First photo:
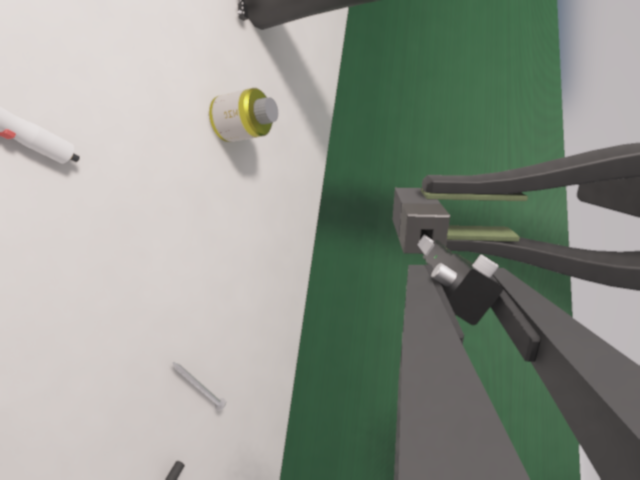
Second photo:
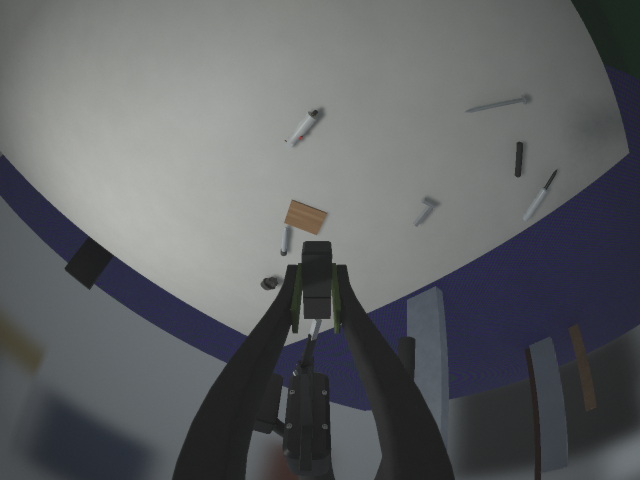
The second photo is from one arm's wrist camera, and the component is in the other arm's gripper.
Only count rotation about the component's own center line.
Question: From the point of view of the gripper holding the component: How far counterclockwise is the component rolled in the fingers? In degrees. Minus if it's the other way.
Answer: -31

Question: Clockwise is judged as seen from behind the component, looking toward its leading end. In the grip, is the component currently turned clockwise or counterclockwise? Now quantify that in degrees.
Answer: clockwise, 31 deg

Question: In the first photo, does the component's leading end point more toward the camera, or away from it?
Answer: away

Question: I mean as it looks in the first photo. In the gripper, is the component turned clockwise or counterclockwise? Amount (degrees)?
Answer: clockwise, 31 deg

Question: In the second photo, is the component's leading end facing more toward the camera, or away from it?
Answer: toward
